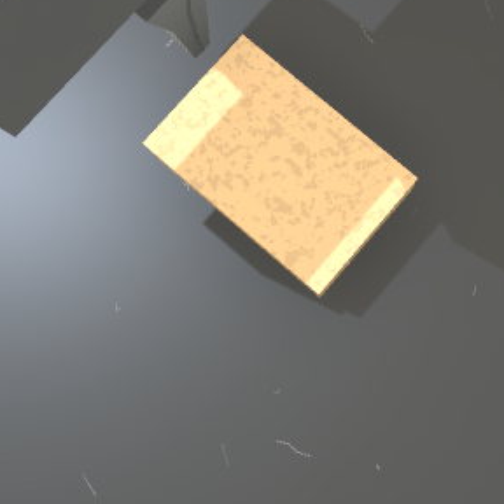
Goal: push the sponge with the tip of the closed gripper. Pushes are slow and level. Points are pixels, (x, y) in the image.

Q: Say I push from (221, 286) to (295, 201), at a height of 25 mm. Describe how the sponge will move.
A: It slides, and turns counterclockwise by about 15° (seen from above).
